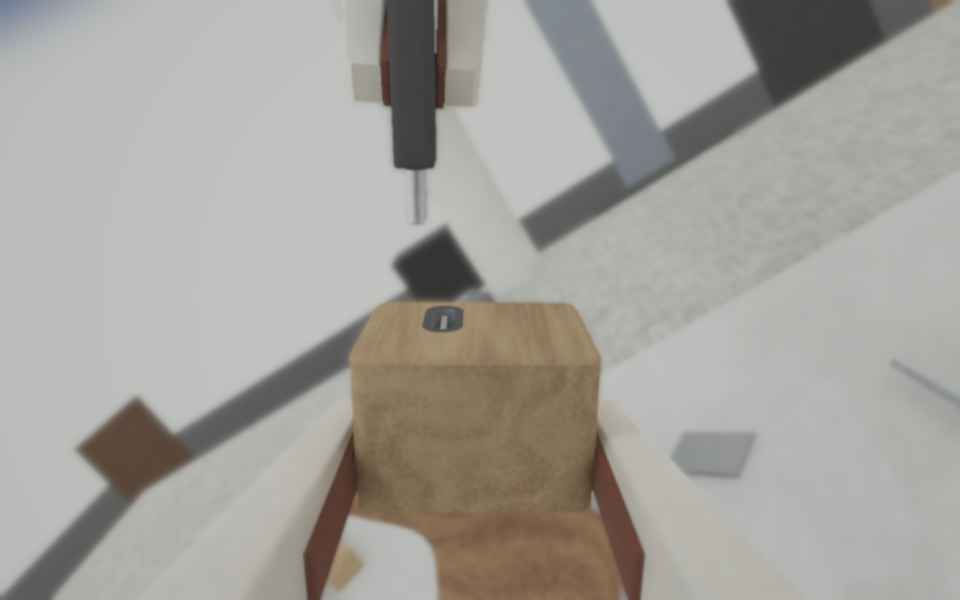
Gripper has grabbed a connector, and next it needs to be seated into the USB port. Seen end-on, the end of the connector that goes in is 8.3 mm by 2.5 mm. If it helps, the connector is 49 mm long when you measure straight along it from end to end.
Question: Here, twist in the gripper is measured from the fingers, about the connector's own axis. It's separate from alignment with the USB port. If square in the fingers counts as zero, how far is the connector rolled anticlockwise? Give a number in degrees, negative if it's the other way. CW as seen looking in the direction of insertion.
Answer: -2
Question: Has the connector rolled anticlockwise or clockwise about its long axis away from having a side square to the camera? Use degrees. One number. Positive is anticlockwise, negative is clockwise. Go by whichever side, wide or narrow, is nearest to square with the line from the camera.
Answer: -3
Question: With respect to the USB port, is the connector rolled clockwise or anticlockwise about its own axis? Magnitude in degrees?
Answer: 3 degrees anticlockwise
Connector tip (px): (417, 219)
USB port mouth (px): (443, 318)
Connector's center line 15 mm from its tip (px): (414, 99)
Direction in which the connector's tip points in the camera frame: [-0.01, 0.96, 0.30]
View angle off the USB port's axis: 71 degrees
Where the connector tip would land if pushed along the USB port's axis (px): (420, 320)
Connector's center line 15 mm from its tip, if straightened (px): (414, 100)
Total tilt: 0 degrees
